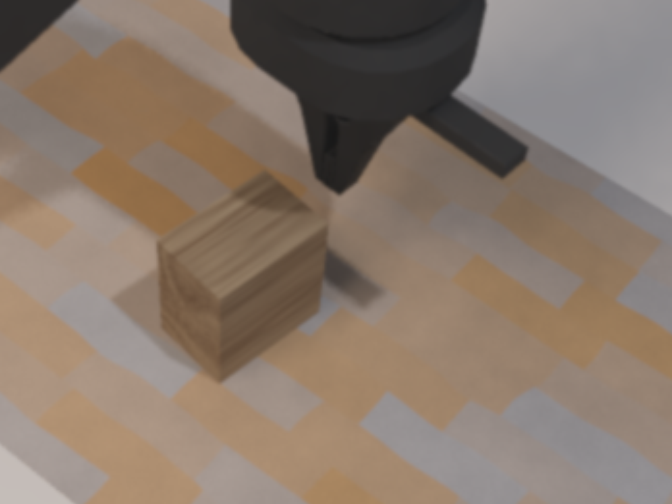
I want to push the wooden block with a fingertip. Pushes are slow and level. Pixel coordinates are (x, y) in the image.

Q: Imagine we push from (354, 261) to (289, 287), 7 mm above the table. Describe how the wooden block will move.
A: It slides along with almost no turn.
